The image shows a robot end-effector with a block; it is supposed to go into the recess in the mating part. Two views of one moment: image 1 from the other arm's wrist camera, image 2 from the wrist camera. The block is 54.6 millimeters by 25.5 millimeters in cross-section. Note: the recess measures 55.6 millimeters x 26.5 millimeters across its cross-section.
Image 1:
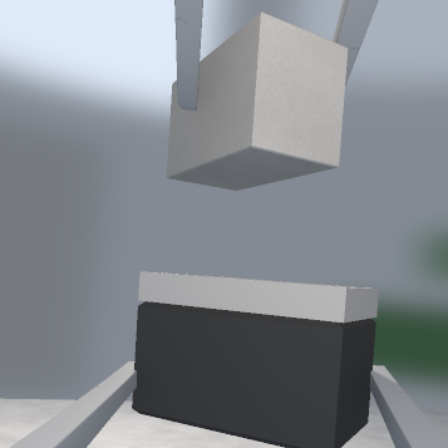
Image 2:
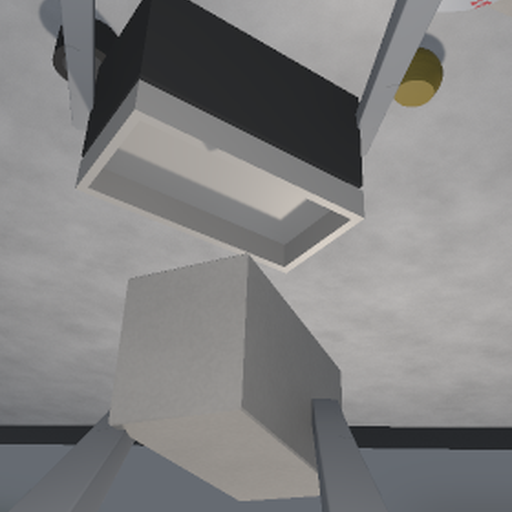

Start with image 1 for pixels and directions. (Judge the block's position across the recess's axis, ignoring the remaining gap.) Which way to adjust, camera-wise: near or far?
Near.

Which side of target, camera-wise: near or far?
Far.

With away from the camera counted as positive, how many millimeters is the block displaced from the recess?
3.9 mm

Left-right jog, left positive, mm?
-7.1 mm

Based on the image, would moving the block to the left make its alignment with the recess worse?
Yes
